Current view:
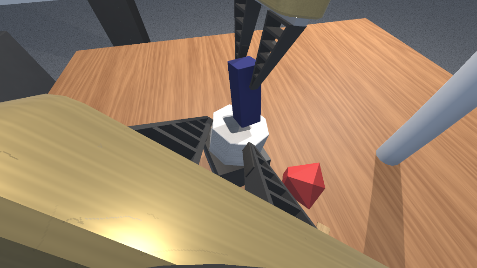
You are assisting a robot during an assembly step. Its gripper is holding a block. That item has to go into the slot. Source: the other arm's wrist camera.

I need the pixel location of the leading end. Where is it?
(246, 119)

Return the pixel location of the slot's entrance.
(237, 122)

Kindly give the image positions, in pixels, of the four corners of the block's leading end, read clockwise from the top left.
(232, 116), (250, 110), (261, 121), (241, 128)

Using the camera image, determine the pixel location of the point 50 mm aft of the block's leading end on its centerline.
(245, 88)

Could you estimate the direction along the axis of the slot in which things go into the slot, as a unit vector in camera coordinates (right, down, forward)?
[-0.20, 0.68, 0.71]

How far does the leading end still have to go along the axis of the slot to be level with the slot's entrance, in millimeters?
13.4 mm

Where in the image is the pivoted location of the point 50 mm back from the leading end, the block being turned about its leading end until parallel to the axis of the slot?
(255, 91)

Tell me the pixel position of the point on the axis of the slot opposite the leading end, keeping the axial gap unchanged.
(238, 116)

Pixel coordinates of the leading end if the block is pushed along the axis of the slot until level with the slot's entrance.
(244, 125)

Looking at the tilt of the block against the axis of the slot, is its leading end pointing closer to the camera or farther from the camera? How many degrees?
Closer, 2.2°

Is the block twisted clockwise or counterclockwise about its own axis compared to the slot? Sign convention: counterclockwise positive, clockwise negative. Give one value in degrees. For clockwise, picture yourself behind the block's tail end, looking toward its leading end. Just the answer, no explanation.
-0.2

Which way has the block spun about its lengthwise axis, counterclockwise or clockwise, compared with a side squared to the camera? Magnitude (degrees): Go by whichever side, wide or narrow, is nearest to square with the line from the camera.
Counterclockwise, 26.2°

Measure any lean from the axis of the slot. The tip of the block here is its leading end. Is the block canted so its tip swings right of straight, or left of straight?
Right

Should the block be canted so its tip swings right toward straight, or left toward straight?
Left

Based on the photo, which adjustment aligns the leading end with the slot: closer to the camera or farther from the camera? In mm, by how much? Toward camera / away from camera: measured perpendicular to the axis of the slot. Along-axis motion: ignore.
Can't tell exactly from this view: probably between 2.0 mm closer and 8.0 mm farther. I'd look again from closer, or from another side.
